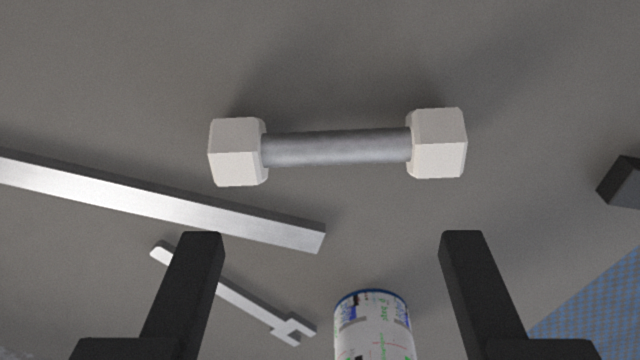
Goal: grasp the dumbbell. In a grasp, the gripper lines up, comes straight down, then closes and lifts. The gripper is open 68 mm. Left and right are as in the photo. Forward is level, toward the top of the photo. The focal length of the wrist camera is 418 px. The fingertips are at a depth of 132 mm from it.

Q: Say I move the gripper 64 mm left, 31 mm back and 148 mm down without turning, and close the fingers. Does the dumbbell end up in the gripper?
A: No
